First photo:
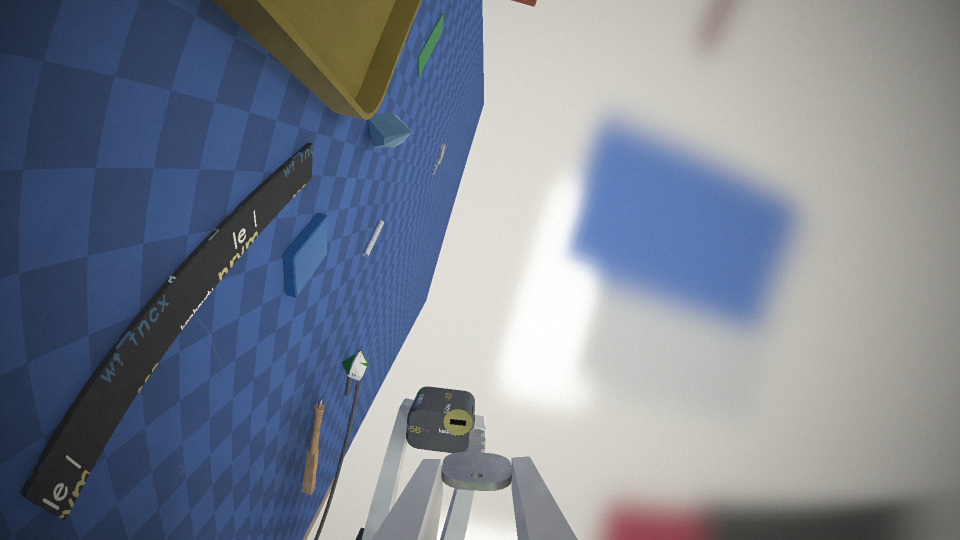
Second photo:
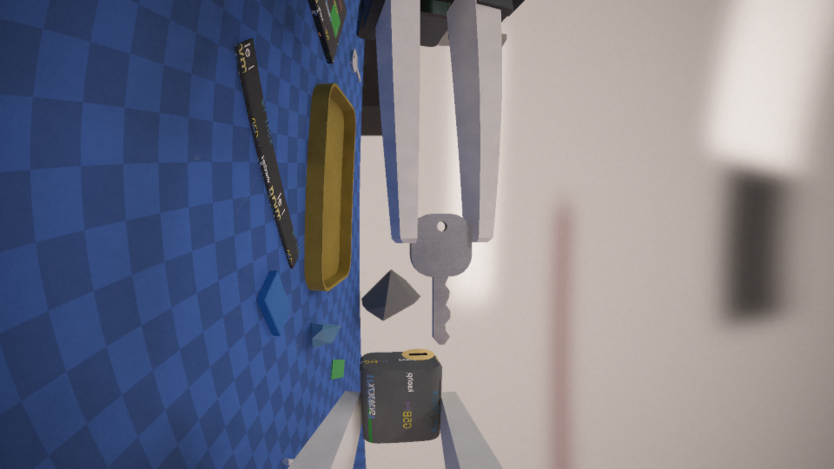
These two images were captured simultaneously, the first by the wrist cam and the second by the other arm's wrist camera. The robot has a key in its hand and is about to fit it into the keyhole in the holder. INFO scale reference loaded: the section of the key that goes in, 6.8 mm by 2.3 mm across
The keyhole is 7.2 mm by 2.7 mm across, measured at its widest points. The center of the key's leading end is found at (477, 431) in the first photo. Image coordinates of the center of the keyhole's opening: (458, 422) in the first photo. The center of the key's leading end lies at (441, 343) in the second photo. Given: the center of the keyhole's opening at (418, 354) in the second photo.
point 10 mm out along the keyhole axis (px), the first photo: (456, 431)
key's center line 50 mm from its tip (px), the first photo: (476, 485)
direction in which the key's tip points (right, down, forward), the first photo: [0.02, 0.02, 1.00]
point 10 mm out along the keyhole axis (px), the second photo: (418, 330)
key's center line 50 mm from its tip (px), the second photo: (440, 215)
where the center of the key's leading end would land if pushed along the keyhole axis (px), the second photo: (440, 354)
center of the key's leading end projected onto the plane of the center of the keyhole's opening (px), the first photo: (477, 427)

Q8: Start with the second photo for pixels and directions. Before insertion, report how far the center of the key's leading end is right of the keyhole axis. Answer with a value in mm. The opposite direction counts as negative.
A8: 8.9

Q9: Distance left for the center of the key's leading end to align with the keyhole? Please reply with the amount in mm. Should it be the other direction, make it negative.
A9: 8.9

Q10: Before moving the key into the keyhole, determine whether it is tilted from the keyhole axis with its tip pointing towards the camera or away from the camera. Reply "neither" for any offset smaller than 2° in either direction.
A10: towards

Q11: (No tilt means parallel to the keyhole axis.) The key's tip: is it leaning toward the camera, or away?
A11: toward

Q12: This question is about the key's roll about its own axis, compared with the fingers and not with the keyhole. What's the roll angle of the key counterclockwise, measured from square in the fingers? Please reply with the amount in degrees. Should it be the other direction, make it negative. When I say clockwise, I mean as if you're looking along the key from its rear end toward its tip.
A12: -5

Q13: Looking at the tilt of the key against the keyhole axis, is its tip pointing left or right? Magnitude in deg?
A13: right, 1°

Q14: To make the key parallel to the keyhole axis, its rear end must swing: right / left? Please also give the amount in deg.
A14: right, 1°

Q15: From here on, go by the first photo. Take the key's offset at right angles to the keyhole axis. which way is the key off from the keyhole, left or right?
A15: right

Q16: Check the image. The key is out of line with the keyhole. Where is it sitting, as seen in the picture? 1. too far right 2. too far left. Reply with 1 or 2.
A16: 1
